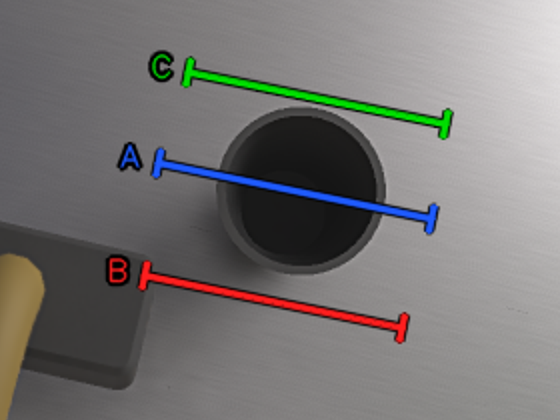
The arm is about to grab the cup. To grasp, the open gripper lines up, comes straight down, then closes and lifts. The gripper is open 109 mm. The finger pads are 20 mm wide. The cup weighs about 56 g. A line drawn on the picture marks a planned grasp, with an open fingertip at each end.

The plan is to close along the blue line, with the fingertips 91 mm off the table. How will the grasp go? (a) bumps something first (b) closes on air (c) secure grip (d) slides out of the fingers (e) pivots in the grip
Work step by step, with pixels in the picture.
Open fingertips: [158, 163] and [431, 218]
Way in: clear.
The fingers overlap it by 6 mm from their tips.
Width at the pads: 64 mm
Once gripped, the pads press on it head-on.
Weight: about 56 g
Center of mass: [290, 203], 3 mm horizontally from the middle of where it's gripped
The pads can hold that.
Answer: c
